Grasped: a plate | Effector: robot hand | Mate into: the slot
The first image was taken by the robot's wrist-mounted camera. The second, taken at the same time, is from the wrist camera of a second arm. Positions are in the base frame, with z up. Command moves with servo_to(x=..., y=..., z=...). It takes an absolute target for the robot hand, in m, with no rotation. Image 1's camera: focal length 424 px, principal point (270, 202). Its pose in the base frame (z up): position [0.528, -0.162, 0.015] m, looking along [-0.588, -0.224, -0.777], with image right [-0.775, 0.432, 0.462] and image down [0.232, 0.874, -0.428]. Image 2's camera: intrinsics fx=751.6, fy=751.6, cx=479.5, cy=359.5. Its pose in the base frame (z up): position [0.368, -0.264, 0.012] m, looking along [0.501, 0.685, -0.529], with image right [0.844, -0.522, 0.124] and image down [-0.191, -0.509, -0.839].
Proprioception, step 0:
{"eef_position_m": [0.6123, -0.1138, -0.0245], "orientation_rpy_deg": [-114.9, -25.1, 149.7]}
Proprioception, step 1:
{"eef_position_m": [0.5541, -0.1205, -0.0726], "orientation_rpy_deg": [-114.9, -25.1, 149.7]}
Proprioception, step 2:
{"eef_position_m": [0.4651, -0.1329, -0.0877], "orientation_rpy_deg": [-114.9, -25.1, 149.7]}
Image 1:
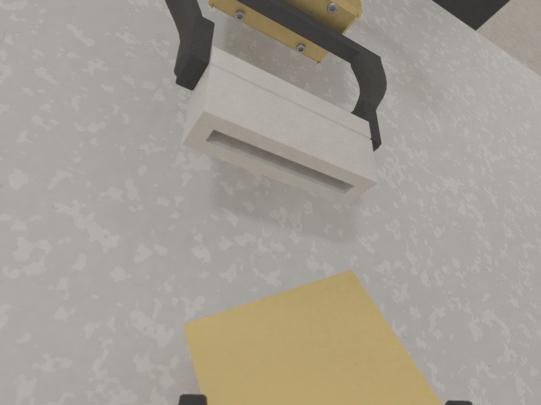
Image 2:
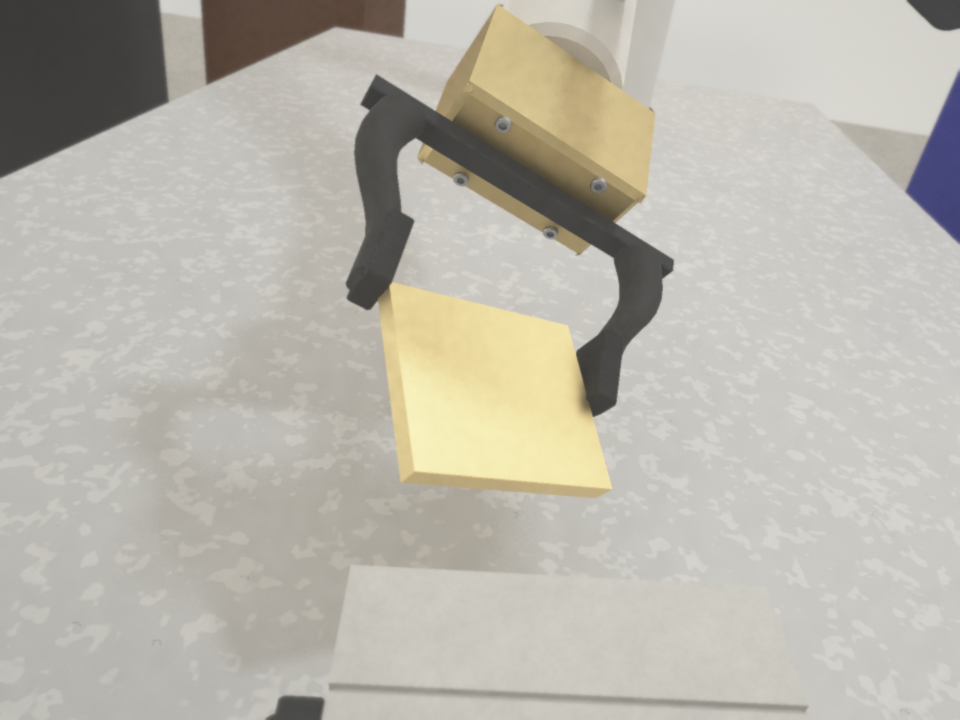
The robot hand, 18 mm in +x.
servo_to(x=0.4831, y=-0.1329, z=-0.0877)
